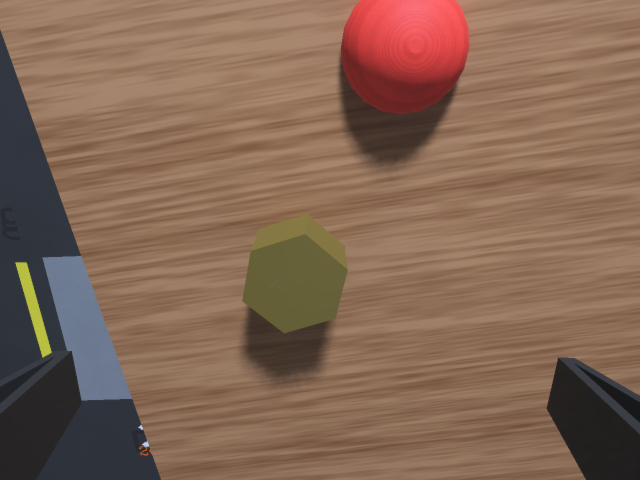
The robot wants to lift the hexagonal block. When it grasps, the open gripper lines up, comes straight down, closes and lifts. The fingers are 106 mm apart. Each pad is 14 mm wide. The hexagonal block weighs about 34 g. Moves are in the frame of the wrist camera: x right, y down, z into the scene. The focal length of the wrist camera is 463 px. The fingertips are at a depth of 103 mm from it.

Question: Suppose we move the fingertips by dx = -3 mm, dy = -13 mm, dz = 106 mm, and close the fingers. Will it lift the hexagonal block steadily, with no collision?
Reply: Yes

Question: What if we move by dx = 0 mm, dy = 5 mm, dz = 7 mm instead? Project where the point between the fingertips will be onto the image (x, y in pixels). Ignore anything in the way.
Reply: (315, 390)

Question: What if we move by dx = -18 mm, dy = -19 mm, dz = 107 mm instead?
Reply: (278, 267)

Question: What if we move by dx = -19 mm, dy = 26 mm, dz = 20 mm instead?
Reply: (242, 457)
